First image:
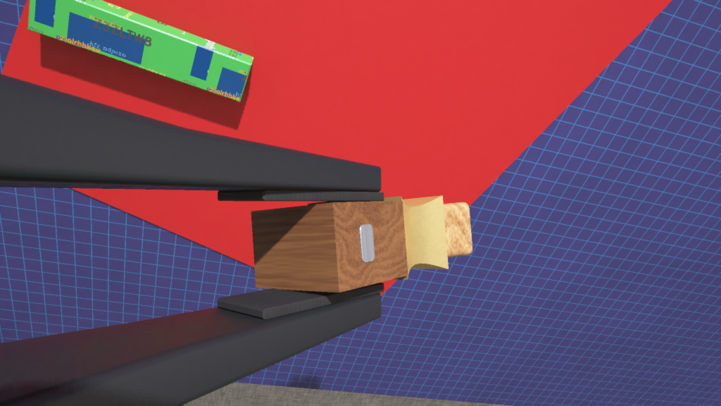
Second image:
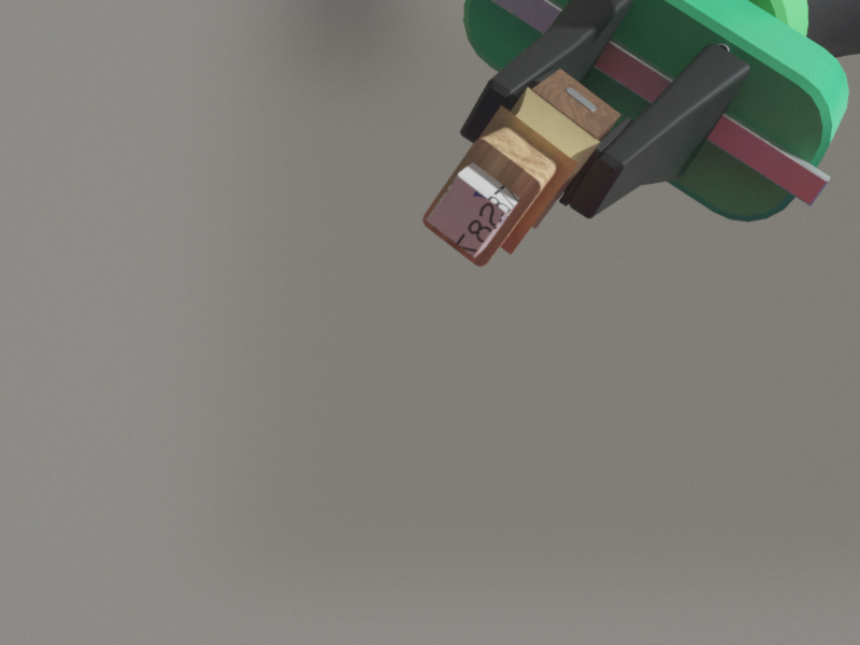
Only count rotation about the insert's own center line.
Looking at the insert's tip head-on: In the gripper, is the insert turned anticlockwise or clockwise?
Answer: Clockwise

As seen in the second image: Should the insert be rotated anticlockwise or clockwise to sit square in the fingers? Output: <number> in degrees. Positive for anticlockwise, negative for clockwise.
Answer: 5

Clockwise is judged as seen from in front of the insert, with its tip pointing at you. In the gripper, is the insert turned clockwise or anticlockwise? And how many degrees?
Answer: Clockwise, 5 degrees

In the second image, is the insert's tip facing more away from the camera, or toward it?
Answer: Toward

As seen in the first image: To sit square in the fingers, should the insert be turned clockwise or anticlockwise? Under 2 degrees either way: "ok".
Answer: Clockwise
